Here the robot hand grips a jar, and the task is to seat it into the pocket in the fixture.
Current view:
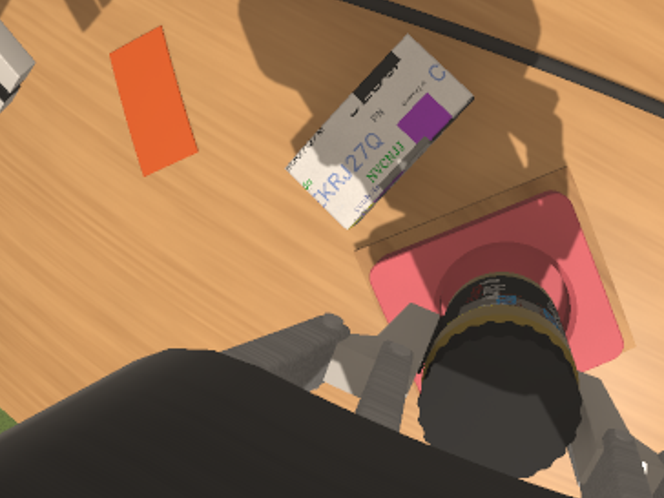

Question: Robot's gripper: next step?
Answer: It's lined up and straight, so slide it straight in.
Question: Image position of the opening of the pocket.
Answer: (505, 312)
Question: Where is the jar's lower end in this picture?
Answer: (501, 326)
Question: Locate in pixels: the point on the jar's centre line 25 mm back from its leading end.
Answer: (500, 350)
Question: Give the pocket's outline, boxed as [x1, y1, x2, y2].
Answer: [438, 247, 571, 374]
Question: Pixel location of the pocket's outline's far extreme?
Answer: (511, 373)
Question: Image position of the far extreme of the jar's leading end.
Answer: (506, 374)
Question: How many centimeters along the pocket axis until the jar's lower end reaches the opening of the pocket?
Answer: 0.77 cm
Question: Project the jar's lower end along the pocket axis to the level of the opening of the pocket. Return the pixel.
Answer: (500, 320)
